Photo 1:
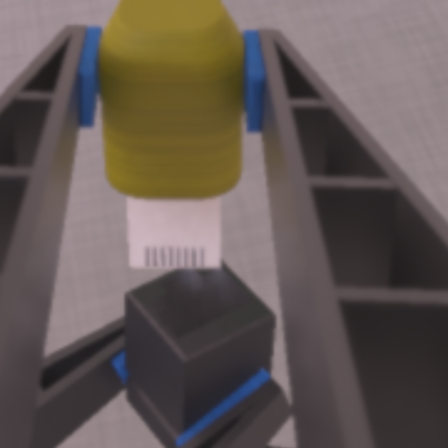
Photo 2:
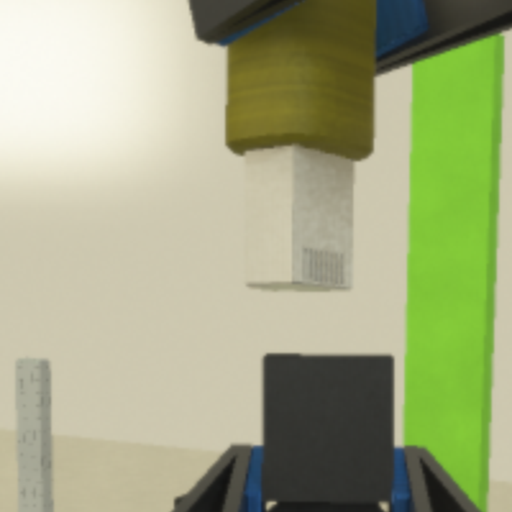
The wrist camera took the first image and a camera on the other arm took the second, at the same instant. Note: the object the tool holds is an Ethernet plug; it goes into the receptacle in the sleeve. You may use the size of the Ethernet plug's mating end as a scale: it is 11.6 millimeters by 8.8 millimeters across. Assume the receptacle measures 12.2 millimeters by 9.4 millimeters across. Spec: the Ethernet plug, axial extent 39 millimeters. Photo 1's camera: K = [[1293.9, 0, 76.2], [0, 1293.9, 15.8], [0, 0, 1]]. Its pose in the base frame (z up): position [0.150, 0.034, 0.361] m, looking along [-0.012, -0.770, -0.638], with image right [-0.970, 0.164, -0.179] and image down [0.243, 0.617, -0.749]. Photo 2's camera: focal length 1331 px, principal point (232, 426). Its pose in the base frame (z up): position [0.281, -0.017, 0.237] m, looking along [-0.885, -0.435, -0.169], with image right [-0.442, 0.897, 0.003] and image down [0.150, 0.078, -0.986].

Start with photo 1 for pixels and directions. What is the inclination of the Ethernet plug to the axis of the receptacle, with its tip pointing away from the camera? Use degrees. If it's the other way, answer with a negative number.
1

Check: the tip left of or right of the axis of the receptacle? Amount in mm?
left, 4 mm

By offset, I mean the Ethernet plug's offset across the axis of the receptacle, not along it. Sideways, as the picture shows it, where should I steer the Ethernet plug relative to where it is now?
Further right

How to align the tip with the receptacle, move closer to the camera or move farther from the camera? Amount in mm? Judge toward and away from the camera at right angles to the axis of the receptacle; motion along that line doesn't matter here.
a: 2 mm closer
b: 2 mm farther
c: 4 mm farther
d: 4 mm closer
a

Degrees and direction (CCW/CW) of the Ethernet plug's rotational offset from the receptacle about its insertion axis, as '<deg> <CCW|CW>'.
35 CW

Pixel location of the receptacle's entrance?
(200, 301)

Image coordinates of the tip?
(175, 250)

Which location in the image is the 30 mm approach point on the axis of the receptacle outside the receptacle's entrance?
(207, 128)

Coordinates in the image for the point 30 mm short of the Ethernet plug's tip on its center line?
(171, 71)

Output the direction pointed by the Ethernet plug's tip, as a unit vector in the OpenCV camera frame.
[0.06, 0.81, 0.59]

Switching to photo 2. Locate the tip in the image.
(299, 288)

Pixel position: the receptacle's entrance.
(328, 358)

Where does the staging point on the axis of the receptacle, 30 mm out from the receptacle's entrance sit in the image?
(331, 95)

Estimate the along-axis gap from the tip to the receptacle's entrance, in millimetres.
8 mm

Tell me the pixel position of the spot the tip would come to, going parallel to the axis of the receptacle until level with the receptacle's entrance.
(298, 357)

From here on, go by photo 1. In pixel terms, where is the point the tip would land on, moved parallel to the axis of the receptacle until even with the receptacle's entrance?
(174, 291)
